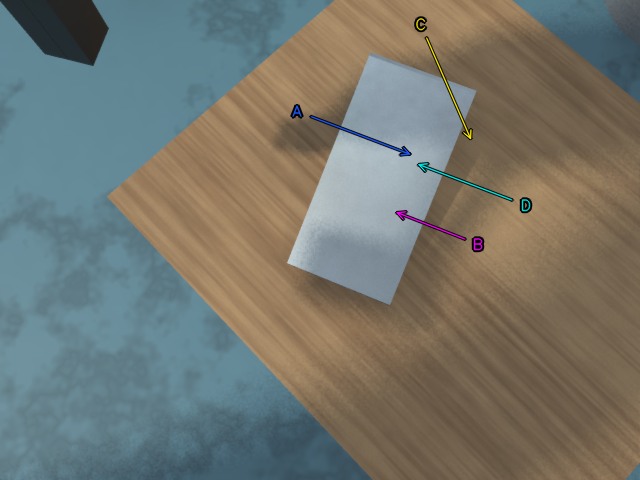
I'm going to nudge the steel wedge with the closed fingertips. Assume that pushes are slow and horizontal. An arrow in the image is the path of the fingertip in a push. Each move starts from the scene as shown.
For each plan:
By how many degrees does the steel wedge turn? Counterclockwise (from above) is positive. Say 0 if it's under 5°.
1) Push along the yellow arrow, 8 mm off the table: -21
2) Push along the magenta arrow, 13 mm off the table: -19
